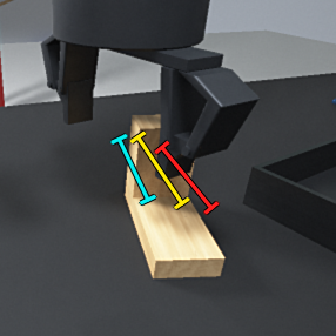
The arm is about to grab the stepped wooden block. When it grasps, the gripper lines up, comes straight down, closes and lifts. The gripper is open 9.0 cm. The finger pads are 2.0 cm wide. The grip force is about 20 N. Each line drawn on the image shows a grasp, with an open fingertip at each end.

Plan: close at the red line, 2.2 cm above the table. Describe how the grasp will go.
It's held firmly, and lifts cleanly.
